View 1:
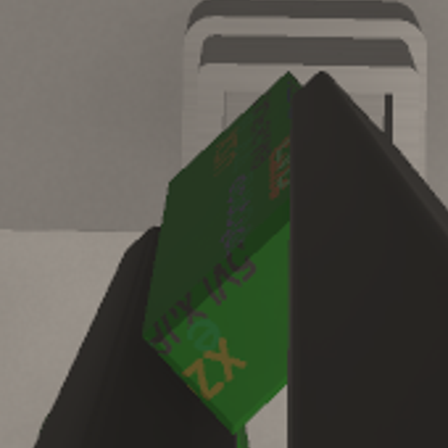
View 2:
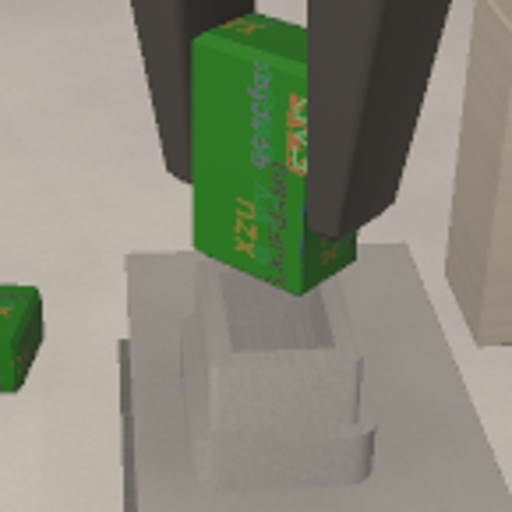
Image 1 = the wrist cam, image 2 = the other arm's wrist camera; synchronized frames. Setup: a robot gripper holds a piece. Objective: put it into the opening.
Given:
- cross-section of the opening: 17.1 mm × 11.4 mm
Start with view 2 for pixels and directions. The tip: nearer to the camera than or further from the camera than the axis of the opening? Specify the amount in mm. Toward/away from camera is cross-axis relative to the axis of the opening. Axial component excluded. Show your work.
View 2: tip at x=273, y=261, opening at x=274, y=307
View 1: tip at x=264, y=160, opening at x=307, y=148
Let g be the gap along the axis, d the offset away from view 2's camera, and s the offset to the right in view 2
s ≈ -0.3 mm
In view 2 it looks 5.3 mm out along the axis: 0.84 g + 0.54 d = 5.3
In view 1 it looks -4.3 mm across the axis (right is positive): -0.97 d + 0.24 s = -4.3
Solving: g = 3.5 mm, d = 4.4 mm
So: further, 4.4 mm
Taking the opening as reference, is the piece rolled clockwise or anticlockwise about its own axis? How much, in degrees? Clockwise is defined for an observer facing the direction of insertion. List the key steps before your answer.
Across its tip, its midline runs from x=228, y=241 to x=321, y=282
Matched to the opening, that would run from x=266, y=232 to x=281, y=293
So it's rolled about 44° anticlockwise
So: anticlockwise, 44 degrees
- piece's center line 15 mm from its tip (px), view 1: x=264, y=237
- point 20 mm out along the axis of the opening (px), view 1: x=316, y=250
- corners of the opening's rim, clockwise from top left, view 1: x=223, y=90, x=393, y=93, x=390, y=207, x=221, y=204
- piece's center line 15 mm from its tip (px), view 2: x=277, y=144
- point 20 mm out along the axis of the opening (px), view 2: x=279, y=149
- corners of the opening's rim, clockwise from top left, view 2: x=218, y=271, x=313, y=267, x=336, y=347, x=231, y=352
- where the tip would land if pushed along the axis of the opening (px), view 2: x=272, y=287
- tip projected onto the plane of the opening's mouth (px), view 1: x=264, y=144
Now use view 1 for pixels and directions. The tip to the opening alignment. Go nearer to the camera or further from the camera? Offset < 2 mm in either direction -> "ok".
ok
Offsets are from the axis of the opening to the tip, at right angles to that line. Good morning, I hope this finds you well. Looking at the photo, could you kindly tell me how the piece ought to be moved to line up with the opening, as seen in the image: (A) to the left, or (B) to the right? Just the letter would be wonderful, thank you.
B
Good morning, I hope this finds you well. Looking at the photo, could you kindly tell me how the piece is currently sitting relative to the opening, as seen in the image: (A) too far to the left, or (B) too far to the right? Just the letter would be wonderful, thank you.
A
